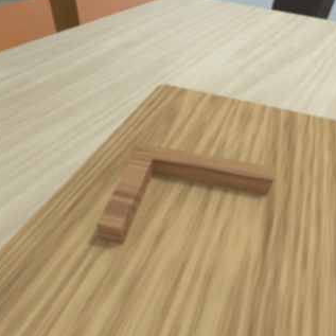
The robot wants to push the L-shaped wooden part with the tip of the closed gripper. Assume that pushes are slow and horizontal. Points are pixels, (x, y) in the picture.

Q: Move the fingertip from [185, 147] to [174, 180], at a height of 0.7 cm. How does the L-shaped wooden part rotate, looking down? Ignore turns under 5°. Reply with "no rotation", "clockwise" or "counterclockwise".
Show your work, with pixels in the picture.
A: In the picture, it goes mostly down.
The center of mass is at [173, 179].
The push's line passes through the center of mass.
Pushing down, through the center of mass, slides it with almost no turn.
Answer: no rotation
